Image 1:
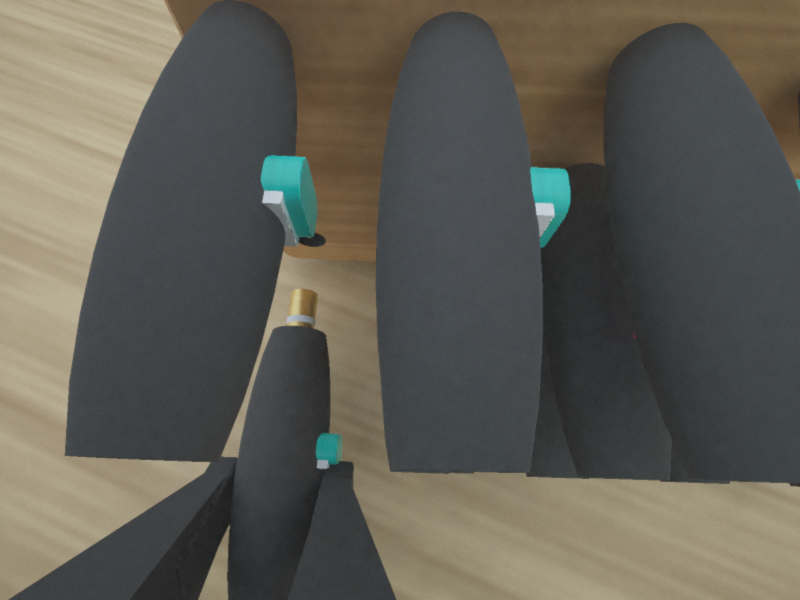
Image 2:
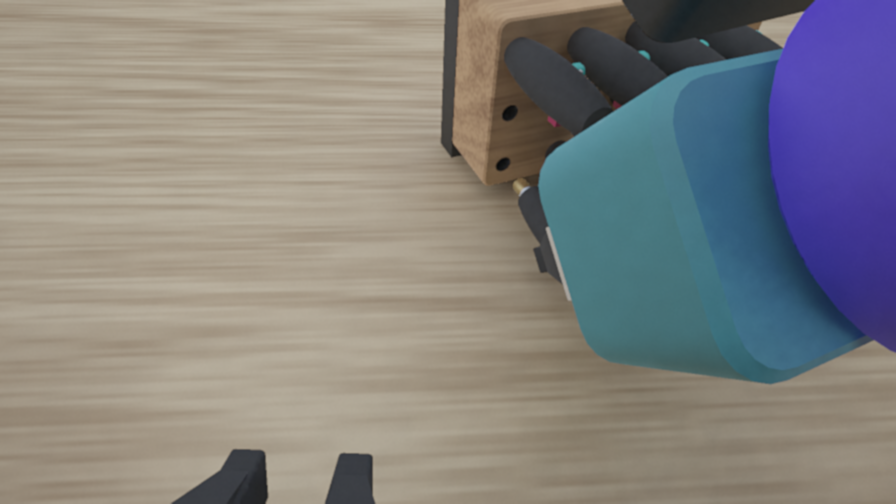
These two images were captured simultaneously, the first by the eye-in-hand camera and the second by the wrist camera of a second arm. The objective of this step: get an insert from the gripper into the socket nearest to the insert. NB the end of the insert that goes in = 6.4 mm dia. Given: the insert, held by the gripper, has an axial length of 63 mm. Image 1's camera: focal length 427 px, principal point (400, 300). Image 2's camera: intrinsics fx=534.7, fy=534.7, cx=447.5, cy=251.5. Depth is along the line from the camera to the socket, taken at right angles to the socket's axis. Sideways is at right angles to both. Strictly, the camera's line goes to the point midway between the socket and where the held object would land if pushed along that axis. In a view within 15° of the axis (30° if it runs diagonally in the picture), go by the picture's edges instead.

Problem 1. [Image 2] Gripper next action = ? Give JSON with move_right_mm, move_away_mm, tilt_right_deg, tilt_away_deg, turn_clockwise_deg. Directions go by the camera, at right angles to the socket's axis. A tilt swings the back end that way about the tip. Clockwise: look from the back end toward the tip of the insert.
{"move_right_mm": 0.1, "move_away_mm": -0.4, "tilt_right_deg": 0, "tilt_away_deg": 0, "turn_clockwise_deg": 0}
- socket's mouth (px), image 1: (310, 239)
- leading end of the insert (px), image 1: (304, 293)
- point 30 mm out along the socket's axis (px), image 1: (295, 357)
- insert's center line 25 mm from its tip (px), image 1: (291, 401)
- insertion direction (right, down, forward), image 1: [0.03, -0.92, 0.38]
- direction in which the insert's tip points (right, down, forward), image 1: [0.03, -0.92, 0.38]
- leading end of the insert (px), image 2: (519, 183)
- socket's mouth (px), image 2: (503, 164)
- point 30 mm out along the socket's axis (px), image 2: (536, 205)
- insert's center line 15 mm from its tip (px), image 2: (536, 205)
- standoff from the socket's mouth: 14.5 mm
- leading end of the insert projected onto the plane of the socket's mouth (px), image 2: (503, 164)
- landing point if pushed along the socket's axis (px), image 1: (311, 240)
